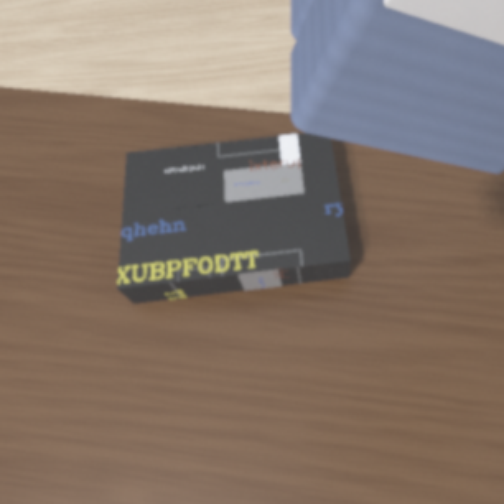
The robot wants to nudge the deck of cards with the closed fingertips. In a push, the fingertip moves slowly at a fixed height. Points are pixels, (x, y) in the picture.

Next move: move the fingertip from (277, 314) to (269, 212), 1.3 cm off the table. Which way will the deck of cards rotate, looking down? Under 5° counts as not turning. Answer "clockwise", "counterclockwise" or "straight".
counterclockwise
